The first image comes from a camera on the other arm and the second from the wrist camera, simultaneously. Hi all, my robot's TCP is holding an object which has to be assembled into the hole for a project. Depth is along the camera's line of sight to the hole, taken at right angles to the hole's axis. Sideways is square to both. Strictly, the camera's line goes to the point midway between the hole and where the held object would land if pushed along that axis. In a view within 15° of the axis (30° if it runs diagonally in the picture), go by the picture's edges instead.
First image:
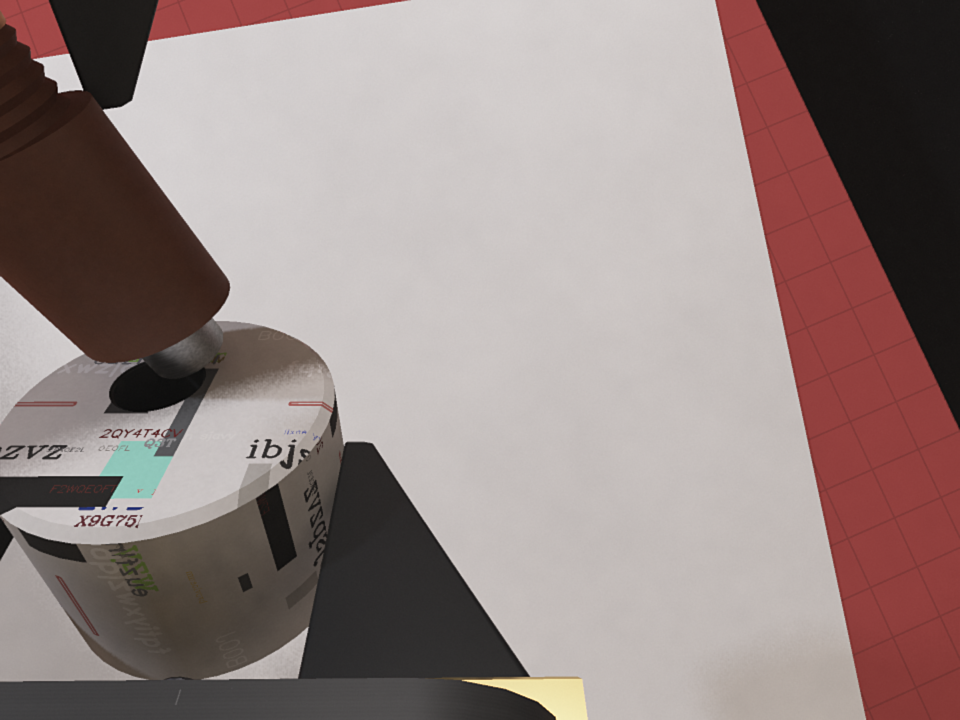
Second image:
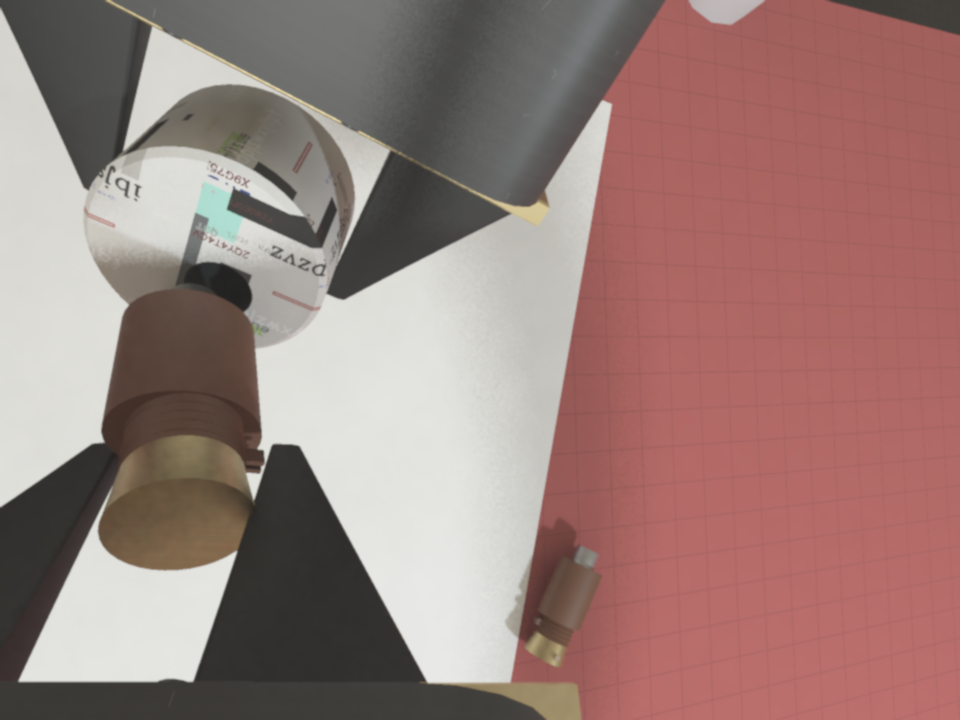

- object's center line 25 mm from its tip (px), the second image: (188, 374)
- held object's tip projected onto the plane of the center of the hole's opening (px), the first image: (194, 361)
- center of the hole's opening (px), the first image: (158, 382)
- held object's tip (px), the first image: (190, 351)

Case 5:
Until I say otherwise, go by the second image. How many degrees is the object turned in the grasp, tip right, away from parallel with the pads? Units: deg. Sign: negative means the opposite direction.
-17
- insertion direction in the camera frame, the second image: [0.03, -0.66, 0.75]
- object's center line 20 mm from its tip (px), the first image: (114, 267)
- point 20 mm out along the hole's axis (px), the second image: (186, 345)
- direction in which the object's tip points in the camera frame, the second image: [-0.30, -0.62, 0.72]
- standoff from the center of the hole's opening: 2 mm

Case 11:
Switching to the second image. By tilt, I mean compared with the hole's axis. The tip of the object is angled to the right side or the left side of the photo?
It is angled to the left side.
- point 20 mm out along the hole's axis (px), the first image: (120, 281)

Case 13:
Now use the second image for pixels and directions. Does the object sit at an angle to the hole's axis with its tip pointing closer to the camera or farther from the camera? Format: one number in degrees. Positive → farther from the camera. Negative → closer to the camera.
13

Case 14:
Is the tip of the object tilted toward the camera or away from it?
away
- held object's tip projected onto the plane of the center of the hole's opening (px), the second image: (195, 300)
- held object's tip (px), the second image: (191, 306)

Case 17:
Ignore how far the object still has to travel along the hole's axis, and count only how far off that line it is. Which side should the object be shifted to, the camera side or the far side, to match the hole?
The camera side, 6 mm.

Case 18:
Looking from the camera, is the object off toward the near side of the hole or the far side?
Far side

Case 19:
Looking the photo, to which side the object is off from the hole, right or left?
Left

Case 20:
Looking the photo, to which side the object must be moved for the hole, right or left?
Right
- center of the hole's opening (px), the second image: (218, 290)

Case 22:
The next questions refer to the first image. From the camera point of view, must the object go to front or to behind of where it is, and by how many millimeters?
To front, 3 mm

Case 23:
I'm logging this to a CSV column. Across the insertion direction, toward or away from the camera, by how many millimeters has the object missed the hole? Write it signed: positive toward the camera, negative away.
-3
